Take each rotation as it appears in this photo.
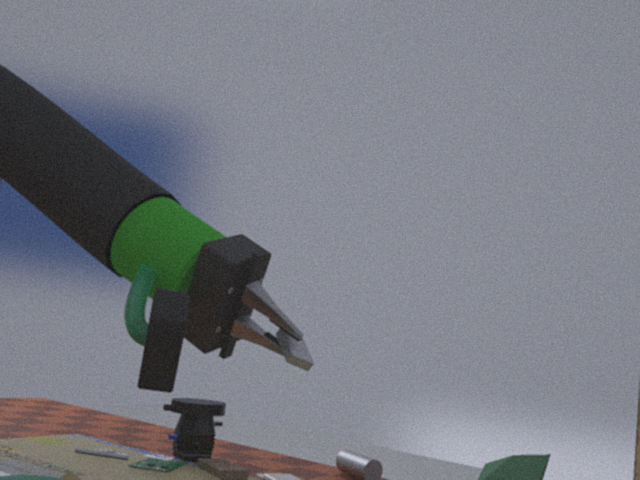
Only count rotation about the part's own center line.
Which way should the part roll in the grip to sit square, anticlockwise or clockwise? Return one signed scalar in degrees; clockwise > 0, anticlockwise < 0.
-18.0
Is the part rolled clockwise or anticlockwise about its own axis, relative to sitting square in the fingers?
clockwise
